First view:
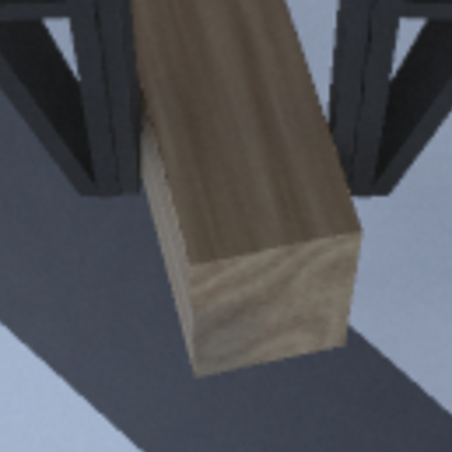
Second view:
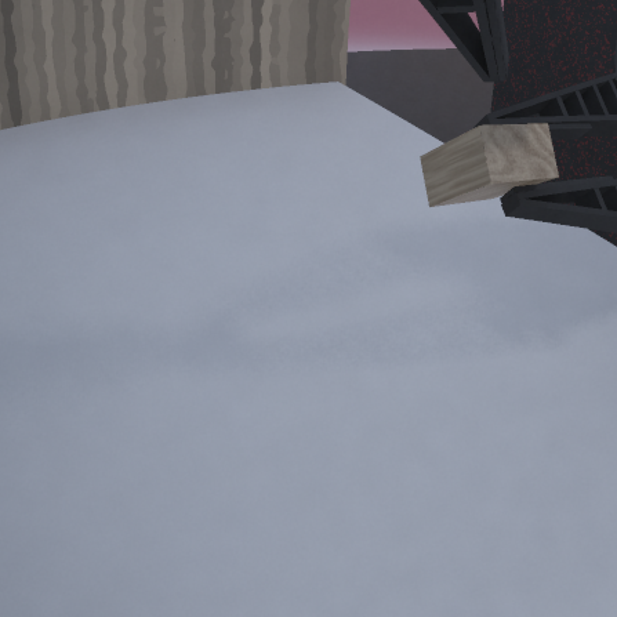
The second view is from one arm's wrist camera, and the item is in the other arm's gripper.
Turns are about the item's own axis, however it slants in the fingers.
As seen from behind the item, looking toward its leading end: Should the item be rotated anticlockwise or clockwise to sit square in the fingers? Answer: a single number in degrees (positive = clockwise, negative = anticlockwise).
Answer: +14

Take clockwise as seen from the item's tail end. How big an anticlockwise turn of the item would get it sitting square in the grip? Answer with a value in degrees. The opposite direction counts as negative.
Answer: -14

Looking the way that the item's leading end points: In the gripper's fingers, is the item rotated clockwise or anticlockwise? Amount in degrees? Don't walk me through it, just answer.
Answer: 14° anticlockwise
